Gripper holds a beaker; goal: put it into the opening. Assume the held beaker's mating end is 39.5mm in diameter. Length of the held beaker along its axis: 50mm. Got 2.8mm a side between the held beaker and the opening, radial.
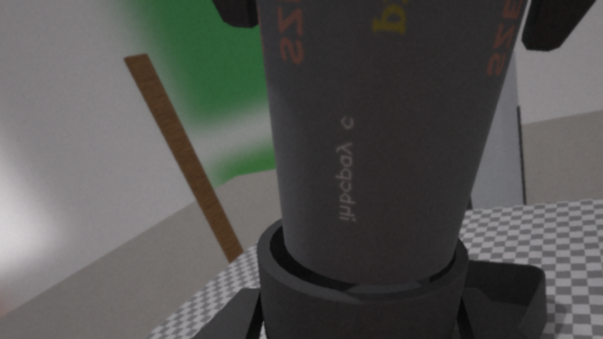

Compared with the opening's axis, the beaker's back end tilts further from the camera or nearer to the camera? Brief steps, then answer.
Leading end at (369, 237)
30 mm back along its center line: (381, 99)
If it were straight, that would be at (378, 98)
The difference has a component of 0.7 px nearer to the camera
At about 0.69 px/mm, that's 0.7 / 0.69 = 1.0 mm
Its back end leans asin(1.0 / 30) = 2° that way, so its leading end points further from the camera
So: Nearer

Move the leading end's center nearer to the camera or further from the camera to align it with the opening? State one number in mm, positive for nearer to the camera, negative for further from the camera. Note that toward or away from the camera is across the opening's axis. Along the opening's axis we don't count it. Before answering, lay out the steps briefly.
Leading end at (369, 237), opening at (363, 241)
Gap along the axis ≈ 2.8 mm
Pushed straight in, it lands at (368, 247)
Its miss has a component of 5.5 px nearer to the camera
Scale that way ≈ 1.88 px/mm
Offset = 5.5 / 1.88 = 2.9 mm
So: -2.9

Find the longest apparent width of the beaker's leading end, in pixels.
169

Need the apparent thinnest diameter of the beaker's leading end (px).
81

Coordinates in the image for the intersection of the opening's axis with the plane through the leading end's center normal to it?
(363, 231)
